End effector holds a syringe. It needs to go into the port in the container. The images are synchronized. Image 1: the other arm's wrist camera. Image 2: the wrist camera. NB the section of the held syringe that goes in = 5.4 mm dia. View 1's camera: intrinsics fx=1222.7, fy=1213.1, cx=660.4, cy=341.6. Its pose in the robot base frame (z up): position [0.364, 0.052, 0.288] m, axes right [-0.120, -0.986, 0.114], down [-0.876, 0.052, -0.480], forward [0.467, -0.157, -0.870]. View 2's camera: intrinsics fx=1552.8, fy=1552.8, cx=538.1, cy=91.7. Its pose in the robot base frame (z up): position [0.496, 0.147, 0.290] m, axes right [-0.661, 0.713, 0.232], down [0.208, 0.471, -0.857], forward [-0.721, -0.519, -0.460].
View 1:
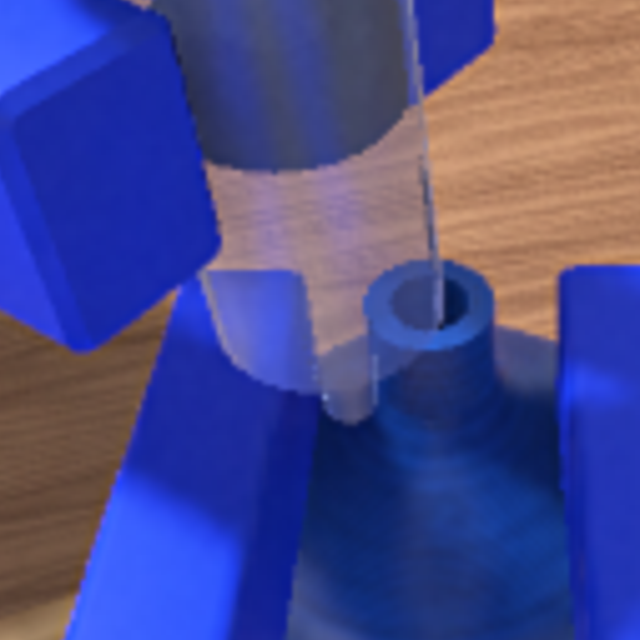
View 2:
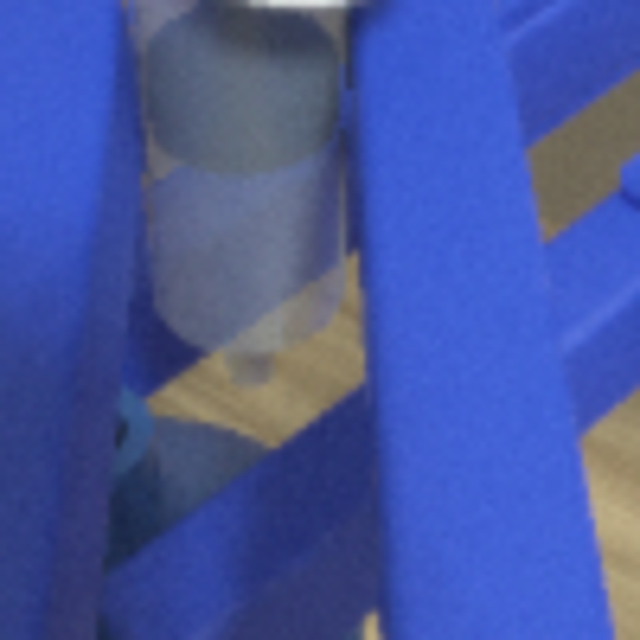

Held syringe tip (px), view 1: (351, 402)
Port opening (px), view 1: (429, 302)
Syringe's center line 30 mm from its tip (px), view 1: (295, 127)
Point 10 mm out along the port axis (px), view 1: (423, 225)
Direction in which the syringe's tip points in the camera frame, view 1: [-0.06, 0.66, 0.75]
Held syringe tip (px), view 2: (252, 371)
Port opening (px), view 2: (85, 433)
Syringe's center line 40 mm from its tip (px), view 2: (242, 43)
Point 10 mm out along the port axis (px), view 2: (71, 363)
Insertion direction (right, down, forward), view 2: [-0.06, 0.78, 0.63]
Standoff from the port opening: 2.9 mm
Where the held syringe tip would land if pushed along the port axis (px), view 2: (253, 390)
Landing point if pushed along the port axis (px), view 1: (355, 424)
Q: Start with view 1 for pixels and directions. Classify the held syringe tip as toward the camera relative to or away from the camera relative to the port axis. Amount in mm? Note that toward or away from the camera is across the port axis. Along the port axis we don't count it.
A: Toward, 14.2 mm
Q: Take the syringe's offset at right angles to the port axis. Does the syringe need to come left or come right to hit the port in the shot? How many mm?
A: Right, 7.9 mm
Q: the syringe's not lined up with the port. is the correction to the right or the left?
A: to the right
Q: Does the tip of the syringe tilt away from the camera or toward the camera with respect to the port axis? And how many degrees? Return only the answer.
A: Away, 1.6 degrees
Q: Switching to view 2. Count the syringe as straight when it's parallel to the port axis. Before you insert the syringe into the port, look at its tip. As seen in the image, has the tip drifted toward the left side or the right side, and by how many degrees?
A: The left side, 2.2 degrees
